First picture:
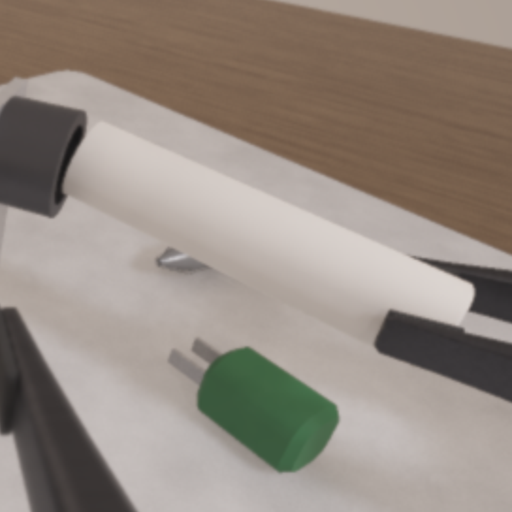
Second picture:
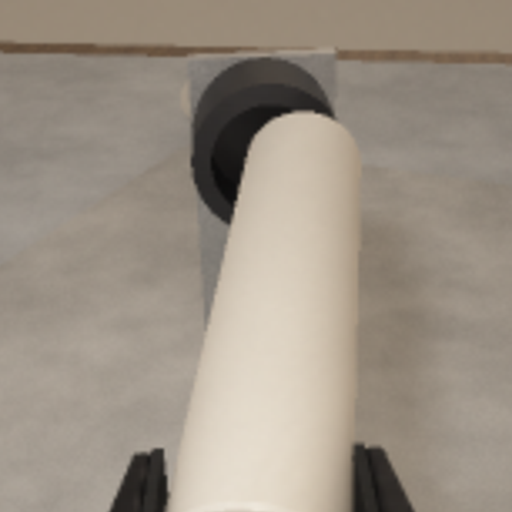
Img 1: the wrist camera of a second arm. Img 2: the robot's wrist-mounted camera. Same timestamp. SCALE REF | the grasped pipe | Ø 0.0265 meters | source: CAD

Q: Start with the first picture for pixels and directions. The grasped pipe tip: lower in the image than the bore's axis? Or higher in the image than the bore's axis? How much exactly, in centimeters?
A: higher, 0.3 cm
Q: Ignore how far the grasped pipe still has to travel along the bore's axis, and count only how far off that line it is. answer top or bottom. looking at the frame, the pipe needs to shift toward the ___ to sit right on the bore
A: bottom
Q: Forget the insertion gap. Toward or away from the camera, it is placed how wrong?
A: Too far away from the camera
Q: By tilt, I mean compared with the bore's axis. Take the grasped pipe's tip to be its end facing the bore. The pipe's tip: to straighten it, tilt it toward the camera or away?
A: Toward, by 5°.
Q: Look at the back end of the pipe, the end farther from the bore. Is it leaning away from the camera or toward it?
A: Toward it
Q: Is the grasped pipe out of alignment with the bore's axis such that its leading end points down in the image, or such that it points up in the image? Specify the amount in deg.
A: up, 11°
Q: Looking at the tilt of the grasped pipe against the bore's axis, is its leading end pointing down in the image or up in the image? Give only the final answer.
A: up
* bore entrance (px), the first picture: (68, 165)
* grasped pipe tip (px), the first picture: (84, 158)
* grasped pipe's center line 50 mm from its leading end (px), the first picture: (232, 227)
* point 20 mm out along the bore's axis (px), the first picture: (131, 180)
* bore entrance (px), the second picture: (268, 163)
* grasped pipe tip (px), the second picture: (303, 166)
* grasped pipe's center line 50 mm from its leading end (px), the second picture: (286, 299)
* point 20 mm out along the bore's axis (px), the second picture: (274, 196)
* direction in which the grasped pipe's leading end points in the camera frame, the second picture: [0.12, -0.70, 0.71]
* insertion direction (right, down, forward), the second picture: [-0.03, -0.59, 0.81]
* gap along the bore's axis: 0.3 cm
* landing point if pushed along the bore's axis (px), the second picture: (302, 162)
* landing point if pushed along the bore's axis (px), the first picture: (75, 156)
